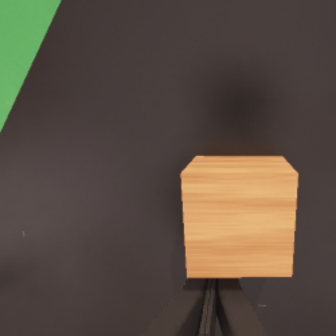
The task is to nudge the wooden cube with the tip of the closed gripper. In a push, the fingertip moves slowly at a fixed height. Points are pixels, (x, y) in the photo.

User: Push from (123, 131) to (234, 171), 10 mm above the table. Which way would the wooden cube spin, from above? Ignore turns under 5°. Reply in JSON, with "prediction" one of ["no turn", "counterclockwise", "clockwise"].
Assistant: {"prediction": "clockwise"}
